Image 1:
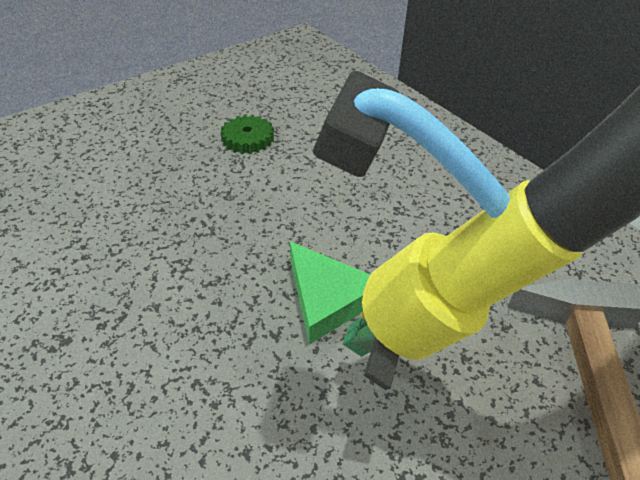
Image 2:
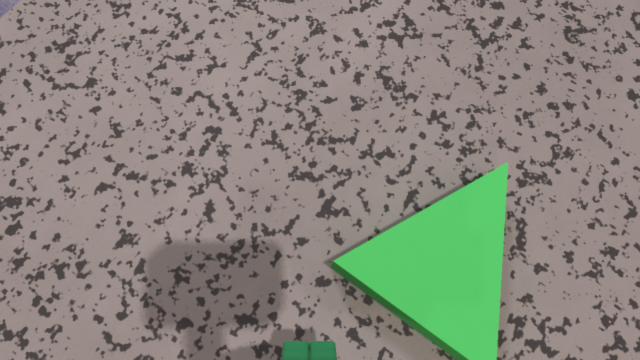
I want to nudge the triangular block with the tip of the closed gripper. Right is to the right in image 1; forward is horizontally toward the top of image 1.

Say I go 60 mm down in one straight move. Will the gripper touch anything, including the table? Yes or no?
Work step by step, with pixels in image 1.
Path of the gripper's tip: (355, 340) to (350, 384)
Height above the table: 36 mm to -24 mm
After 33 mm, a finger hits the table at (358, 380).
Answer: Yes
